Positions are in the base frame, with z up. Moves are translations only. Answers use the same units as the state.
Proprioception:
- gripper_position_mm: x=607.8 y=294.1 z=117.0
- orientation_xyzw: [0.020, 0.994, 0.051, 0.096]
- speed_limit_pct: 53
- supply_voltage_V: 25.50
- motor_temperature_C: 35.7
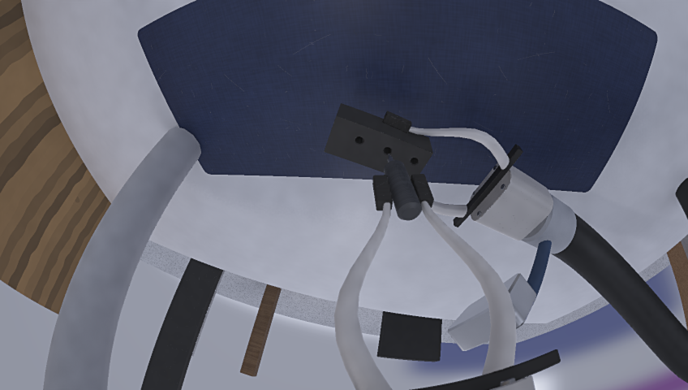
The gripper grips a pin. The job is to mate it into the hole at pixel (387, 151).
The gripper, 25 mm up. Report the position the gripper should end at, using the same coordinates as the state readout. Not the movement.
x=607.8 y=294.1 z=142.0
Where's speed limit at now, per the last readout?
53%
